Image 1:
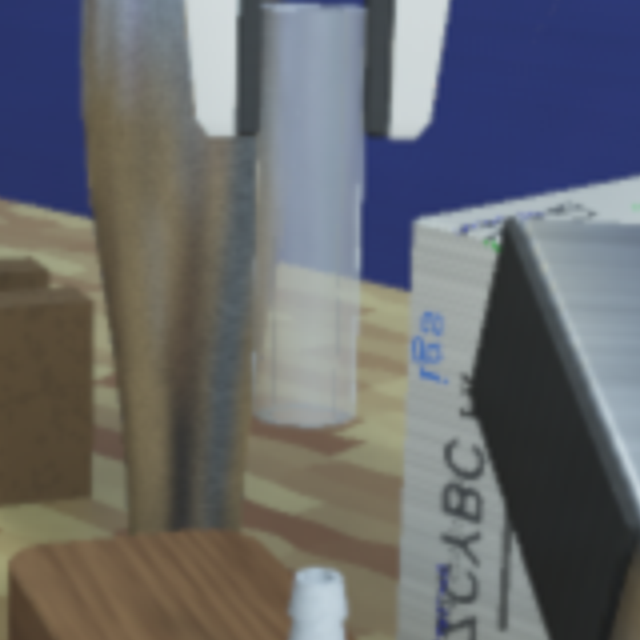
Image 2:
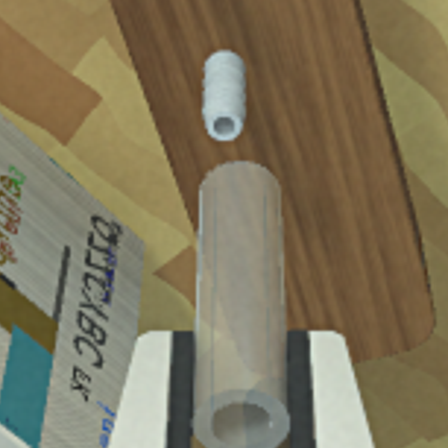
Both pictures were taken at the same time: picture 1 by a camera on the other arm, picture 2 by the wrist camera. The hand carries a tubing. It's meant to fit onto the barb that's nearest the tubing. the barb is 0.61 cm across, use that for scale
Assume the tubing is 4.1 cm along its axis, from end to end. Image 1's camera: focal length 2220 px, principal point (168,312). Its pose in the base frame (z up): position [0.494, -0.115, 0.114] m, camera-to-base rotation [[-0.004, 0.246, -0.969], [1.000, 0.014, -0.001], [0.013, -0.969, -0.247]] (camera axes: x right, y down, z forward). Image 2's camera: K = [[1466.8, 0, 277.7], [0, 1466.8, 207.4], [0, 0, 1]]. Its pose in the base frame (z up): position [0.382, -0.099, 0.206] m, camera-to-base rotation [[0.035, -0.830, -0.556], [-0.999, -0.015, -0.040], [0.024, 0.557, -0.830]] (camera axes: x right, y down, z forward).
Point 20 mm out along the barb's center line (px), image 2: (223,206)
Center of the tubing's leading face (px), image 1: (303,415)
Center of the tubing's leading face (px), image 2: (240,192)
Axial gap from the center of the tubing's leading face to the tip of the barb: 17.6 mm

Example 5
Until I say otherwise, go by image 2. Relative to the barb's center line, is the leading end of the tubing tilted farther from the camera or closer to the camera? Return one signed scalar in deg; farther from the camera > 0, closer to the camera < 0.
-3
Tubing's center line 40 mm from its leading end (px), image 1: (313,19)
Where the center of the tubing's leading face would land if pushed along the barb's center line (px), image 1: (298,578)
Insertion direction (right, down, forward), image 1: [-0.01, 0.97, 0.25]
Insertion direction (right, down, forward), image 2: [-0.02, -0.56, 0.83]
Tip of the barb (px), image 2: (224,126)
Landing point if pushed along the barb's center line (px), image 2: (239,123)
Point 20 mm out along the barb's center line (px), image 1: (324,391)

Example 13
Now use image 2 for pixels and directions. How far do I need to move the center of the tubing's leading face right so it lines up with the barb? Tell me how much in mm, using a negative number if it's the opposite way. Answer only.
-2.2

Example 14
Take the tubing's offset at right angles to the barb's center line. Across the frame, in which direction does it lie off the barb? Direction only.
right
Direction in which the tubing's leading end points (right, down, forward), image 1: [-0.01, 0.98, 0.19]
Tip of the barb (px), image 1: (319,576)
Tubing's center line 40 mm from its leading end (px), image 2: (241,416)

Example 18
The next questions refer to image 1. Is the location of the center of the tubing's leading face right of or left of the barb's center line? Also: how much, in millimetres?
Left, 2.1 mm

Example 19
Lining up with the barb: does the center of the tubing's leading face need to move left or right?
Right

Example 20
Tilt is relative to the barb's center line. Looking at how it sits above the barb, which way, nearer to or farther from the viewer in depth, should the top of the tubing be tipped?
Toward the viewer

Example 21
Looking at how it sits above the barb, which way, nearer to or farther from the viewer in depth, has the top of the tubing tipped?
Away from the viewer
